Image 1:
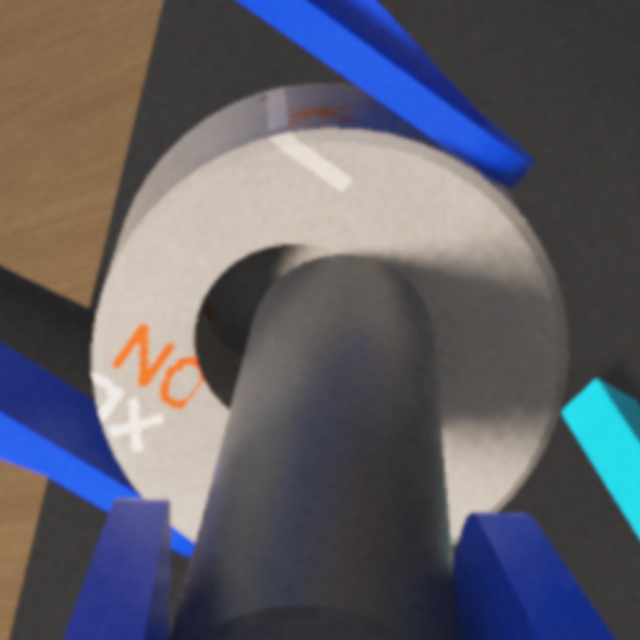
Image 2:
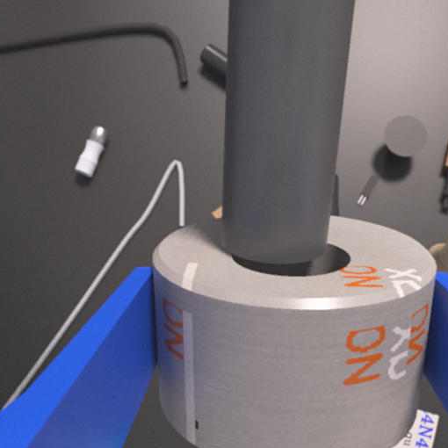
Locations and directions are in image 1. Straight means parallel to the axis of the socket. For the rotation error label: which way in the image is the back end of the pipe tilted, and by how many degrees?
Left, 4°
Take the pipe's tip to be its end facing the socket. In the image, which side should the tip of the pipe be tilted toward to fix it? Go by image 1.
Left
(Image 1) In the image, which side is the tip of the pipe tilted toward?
Right
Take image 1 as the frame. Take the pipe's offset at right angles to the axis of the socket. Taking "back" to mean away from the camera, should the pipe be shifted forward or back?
forward
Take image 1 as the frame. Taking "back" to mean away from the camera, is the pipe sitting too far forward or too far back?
too far back
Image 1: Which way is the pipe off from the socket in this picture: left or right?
right
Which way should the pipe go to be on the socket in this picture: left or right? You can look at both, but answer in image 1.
left
